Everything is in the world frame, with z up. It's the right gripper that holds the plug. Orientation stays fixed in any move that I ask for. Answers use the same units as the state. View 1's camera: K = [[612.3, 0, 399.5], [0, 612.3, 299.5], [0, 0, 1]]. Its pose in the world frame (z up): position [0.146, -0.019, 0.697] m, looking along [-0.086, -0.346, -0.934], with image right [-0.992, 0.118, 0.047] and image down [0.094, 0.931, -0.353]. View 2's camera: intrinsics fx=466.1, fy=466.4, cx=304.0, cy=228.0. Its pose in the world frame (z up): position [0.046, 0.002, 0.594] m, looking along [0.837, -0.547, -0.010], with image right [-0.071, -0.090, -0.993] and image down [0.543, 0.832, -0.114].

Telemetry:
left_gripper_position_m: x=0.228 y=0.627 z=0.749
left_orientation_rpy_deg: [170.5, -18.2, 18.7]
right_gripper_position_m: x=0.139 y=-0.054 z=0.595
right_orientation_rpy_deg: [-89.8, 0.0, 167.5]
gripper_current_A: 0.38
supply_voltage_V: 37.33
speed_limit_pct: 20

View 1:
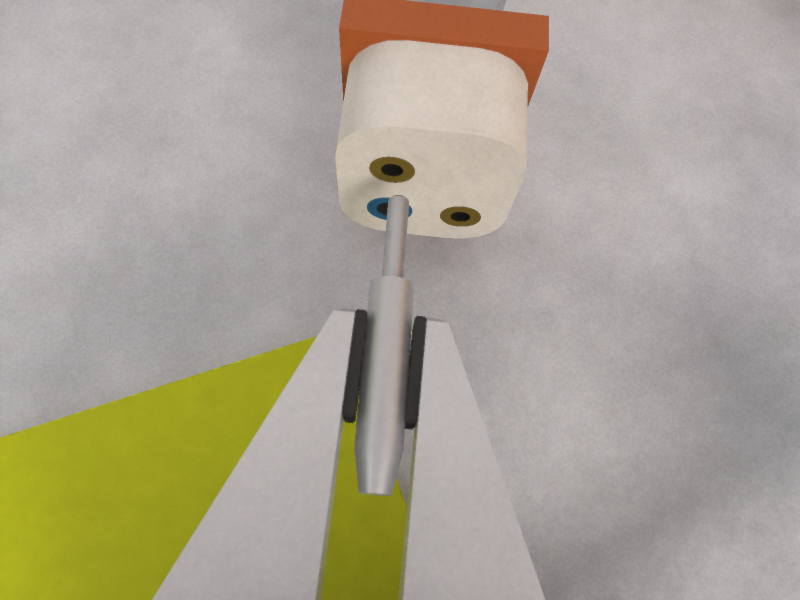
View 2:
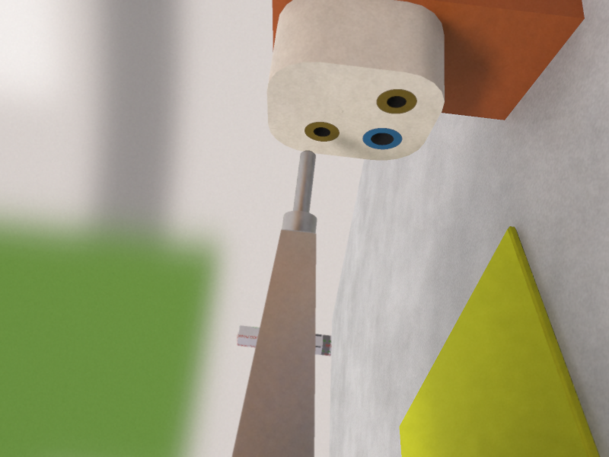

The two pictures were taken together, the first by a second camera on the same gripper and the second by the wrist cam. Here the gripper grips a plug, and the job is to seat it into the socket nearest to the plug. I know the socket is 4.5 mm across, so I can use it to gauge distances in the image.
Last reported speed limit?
20%
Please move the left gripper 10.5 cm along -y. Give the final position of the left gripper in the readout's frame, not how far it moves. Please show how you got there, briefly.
Now at x=0.228 y=0.627 z=0.749
Move by x=0.000 y=-0.105 z=0.000
x: 0.228 + 0.000 = 0.228
y: 0.627 - 0.105 = 0.522
z: 0.749 + 0.000 = 0.749
Final answer: x=0.228 y=0.522 z=0.749
